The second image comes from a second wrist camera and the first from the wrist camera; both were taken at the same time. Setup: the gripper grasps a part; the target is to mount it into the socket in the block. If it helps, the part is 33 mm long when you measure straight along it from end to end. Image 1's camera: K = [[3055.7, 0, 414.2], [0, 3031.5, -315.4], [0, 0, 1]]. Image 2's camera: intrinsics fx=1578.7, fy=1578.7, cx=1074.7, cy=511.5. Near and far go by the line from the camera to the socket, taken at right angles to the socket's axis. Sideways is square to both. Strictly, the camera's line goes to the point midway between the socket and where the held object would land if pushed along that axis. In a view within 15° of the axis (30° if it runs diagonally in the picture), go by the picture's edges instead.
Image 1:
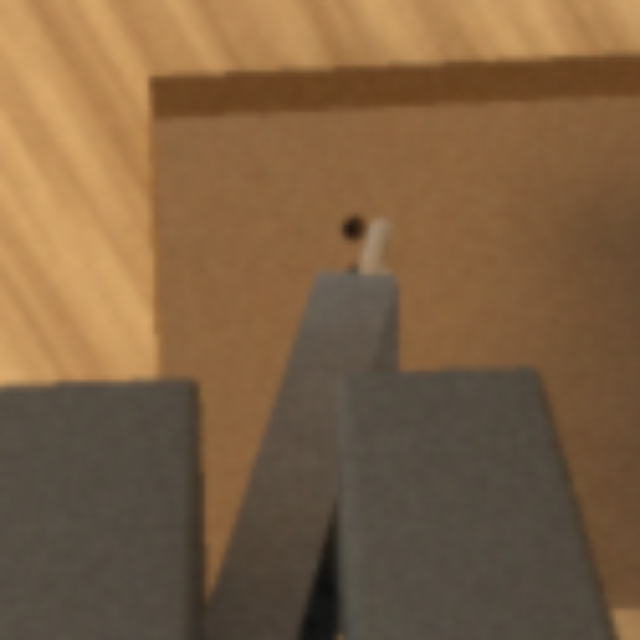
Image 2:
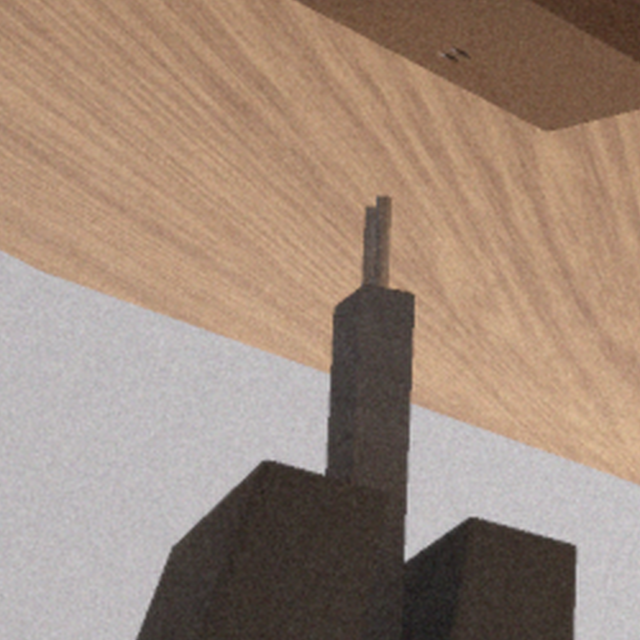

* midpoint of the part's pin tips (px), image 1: (382, 253)
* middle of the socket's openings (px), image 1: (356, 253)
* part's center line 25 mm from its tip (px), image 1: (287, 579)
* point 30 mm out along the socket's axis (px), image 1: (434, 460)
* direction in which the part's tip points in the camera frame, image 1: [0.14, -0.33, 0.94]
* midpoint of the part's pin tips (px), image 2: (378, 203)
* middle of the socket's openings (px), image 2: (454, 55)
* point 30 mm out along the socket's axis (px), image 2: (285, 458)
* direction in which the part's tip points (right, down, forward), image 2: [-0.02, -0.99, 0.15]
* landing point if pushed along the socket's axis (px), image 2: (438, 59)
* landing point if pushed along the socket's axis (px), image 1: (357, 191)
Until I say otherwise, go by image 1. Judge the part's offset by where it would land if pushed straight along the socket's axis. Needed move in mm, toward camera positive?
-3.0 mm
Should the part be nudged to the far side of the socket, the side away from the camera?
Yes
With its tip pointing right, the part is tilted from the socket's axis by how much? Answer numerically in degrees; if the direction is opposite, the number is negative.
18.6
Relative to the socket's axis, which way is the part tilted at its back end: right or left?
left
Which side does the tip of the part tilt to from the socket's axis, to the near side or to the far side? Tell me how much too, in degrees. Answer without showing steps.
near side, 8.2°
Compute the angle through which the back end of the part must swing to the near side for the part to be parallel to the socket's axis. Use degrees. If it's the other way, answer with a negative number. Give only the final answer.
8.2
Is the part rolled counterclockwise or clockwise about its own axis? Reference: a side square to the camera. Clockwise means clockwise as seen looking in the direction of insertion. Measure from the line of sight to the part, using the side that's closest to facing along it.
counterclockwise
